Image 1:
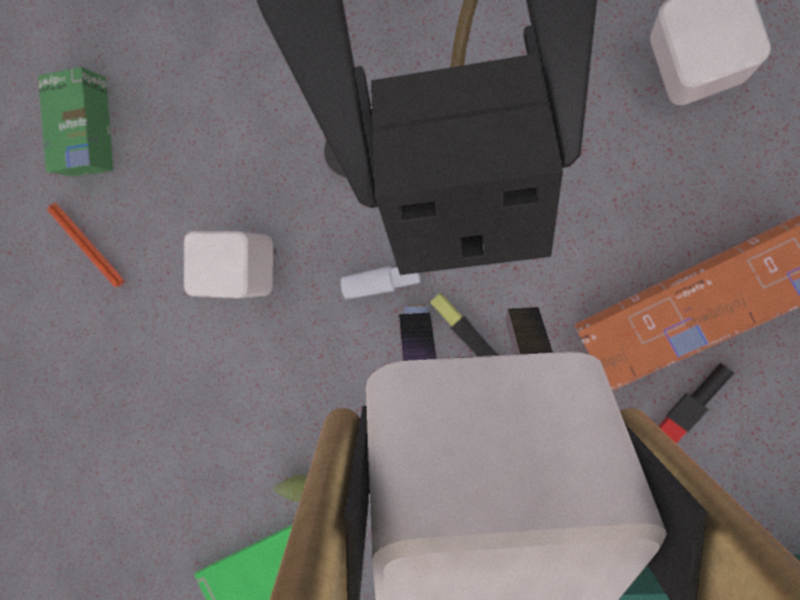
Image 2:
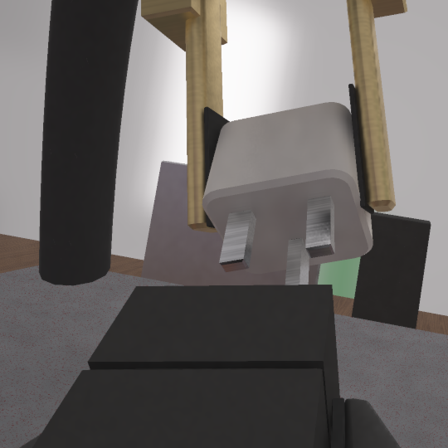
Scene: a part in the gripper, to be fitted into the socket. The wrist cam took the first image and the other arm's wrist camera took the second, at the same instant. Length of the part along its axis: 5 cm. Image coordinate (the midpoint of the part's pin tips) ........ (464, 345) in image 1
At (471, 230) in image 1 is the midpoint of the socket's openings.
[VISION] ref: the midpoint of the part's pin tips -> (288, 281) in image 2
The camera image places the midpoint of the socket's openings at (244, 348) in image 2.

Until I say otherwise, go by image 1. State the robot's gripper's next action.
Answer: Swing the part's back end 4 deg to the left and 16 deg further from the camera, pivoting on its tip. Roll it 10 deg anticlockwise, as seen from its back end. Move the part 4.5 mm to the right and 4.6 mm nearer to the camera. Then guide it straight in.
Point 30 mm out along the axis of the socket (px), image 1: (486, 351)
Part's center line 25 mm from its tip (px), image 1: (483, 448)
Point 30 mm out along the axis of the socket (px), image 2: (271, 258)
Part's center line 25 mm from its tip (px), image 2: (293, 209)
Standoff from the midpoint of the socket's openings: 26.1 mm
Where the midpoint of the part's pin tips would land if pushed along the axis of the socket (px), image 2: (268, 363)
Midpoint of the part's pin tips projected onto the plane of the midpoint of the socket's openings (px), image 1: (453, 243)
